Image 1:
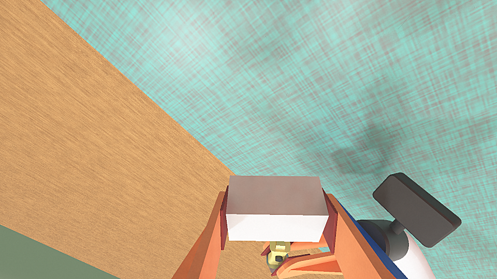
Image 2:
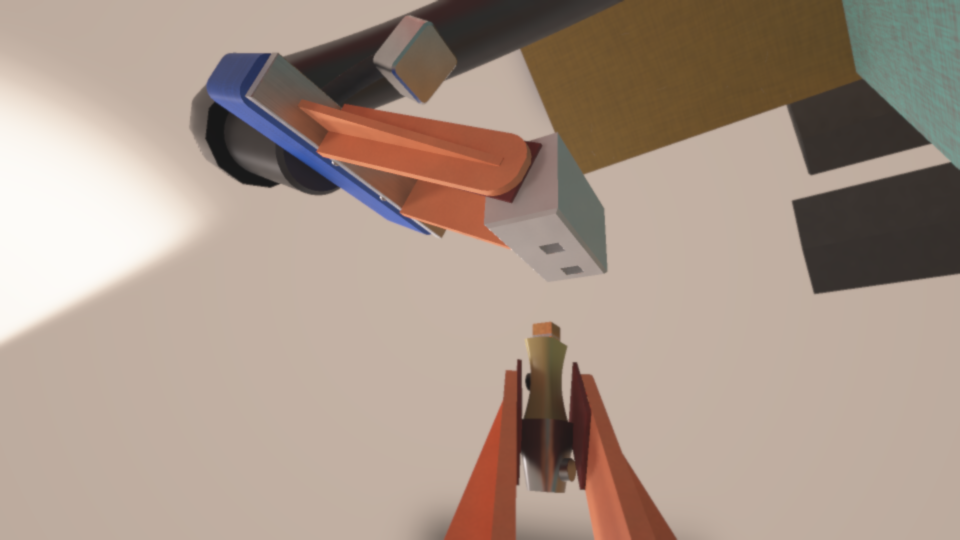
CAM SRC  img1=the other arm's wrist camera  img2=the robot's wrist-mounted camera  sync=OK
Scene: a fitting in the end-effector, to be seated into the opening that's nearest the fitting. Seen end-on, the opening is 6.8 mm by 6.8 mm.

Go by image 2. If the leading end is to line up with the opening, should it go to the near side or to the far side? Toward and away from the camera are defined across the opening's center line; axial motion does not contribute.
Far side

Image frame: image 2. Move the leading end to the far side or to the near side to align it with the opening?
Far side

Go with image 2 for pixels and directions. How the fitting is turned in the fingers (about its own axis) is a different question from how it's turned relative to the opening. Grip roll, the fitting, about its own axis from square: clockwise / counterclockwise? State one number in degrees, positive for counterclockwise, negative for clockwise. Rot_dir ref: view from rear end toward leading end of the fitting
30.6
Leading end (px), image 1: [280, 241]
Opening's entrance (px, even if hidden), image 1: [277, 219]
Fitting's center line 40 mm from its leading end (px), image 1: [276, 265]
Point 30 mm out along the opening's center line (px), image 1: [273, 242]
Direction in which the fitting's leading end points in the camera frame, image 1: [-0.01, -0.75, -0.66]
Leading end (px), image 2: [546, 325]
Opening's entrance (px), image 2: [552, 248]
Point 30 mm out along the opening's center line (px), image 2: [552, 335]
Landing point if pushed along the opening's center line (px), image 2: [546, 243]
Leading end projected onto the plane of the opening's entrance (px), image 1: [284, 220]

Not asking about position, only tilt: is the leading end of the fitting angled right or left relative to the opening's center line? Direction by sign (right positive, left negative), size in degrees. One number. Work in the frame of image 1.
0.0

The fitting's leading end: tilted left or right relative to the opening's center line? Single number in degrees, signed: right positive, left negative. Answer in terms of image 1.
0.0
